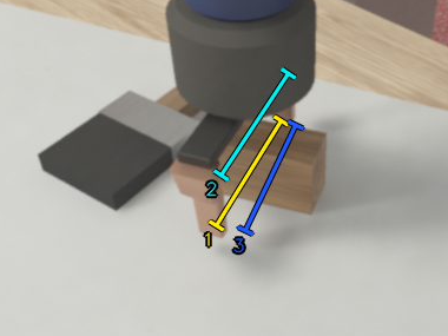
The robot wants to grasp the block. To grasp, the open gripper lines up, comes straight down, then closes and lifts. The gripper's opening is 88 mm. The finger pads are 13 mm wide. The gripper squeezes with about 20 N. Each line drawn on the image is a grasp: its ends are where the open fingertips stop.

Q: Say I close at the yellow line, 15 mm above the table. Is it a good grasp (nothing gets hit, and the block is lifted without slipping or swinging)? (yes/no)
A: yes
